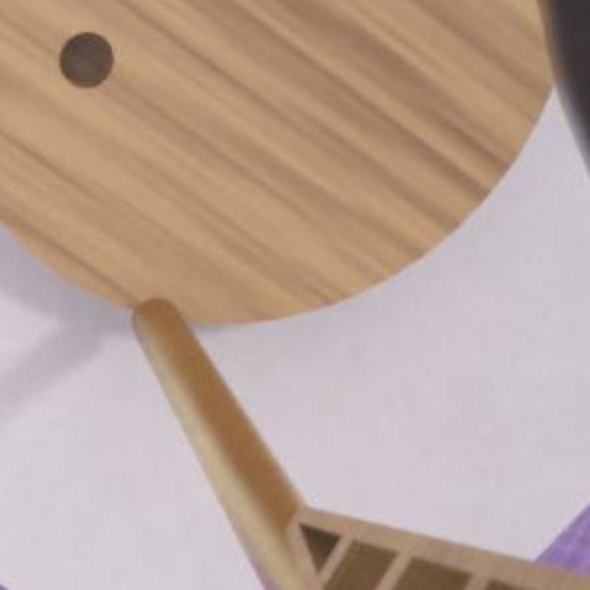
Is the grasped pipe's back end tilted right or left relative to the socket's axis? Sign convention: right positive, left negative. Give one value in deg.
+3

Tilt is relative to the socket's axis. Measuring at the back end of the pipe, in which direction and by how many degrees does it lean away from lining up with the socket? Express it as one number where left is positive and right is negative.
-3°

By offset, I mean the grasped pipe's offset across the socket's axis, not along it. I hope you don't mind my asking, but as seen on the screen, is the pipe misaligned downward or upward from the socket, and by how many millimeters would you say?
Downward, 36.7 mm

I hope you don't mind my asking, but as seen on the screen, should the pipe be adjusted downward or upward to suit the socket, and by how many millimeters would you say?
Upward, 36.7 mm

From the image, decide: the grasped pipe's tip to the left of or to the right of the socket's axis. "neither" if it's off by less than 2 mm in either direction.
right

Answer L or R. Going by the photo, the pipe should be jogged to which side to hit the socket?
L

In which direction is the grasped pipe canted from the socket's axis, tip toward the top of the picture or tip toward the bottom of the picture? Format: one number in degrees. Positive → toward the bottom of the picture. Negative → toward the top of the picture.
-1

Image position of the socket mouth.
[86, 60]

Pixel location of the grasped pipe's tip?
[155, 322]

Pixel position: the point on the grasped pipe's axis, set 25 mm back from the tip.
[187, 375]

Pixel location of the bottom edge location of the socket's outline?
[85, 88]

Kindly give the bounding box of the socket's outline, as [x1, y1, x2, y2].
[59, 32, 113, 88]

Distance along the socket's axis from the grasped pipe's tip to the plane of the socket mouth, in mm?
Hard to tell when looking along the axis: about 0 to 15 mm. A side view would settle it.

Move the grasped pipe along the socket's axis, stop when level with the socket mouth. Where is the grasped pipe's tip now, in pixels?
[154, 317]

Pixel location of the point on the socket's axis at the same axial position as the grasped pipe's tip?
[87, 61]

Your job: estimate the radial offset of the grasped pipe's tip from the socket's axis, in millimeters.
38.6
